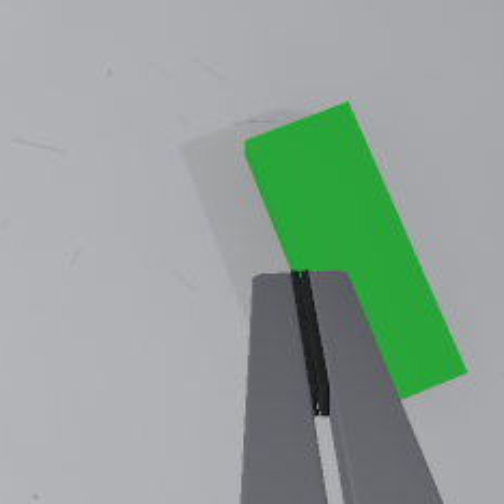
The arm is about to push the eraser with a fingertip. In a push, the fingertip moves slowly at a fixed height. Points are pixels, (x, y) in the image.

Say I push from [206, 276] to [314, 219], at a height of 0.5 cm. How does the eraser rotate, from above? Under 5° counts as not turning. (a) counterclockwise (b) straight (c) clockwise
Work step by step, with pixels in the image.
In the image, it goes mostly right.
The center of mass is at [348, 256].
The push's line passes above the center of mass.
Pushing right, above the center of mass, turns it clockwise.
Answer: c
